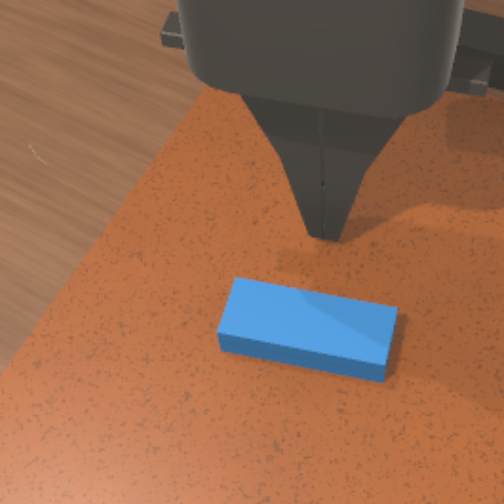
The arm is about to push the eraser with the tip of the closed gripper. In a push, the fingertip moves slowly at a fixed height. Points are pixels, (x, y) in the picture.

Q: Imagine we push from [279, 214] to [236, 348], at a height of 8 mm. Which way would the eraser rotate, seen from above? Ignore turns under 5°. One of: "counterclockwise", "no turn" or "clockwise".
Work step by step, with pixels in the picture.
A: In the picture, it goes mostly down.
The center of mass is at [308, 329].
The push's line passes left of the center of mass.
Pushing down, left of the center of mass, turns it counterclockwise.
Answer: counterclockwise
